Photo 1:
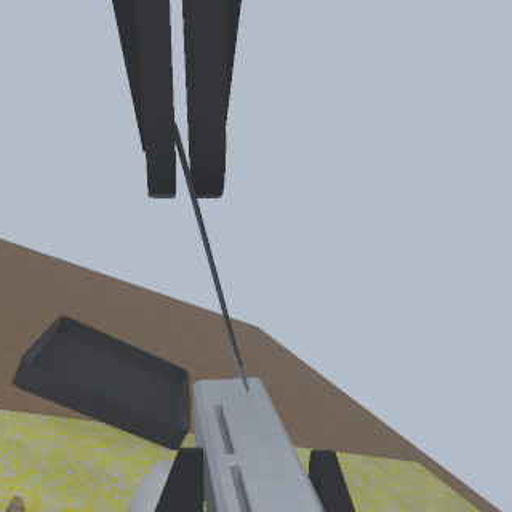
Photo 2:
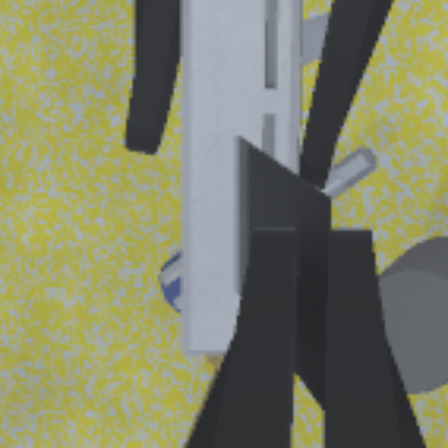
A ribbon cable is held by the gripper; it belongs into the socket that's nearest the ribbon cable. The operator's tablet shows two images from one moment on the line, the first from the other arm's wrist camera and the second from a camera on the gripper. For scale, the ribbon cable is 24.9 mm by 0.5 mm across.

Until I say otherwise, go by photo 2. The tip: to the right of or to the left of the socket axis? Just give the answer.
Left

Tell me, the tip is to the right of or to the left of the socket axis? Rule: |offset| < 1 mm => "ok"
Left

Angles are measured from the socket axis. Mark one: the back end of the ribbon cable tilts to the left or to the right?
right

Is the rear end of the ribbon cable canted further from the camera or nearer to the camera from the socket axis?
Nearer

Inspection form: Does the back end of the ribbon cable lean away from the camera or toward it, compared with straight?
The back end leans 10° toward the camera.

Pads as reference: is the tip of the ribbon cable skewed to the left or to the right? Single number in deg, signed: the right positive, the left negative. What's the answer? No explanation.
-15
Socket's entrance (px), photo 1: (223,426)
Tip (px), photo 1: (242,377)
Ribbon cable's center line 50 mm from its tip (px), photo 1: (180,148)
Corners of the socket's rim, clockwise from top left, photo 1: (213,403), (220,403), (235,453), (226,453)
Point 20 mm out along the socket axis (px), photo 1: (222,345)
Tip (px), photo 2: (236,213)
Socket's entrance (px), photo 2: (268,190)
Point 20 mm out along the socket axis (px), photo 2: (262,231)
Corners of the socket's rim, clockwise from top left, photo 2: (264,115), (275,115), (272,263), (262,263)
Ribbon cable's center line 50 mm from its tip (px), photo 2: (316,295)
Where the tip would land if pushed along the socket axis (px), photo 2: (242,189)
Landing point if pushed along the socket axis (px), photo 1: (242,425)
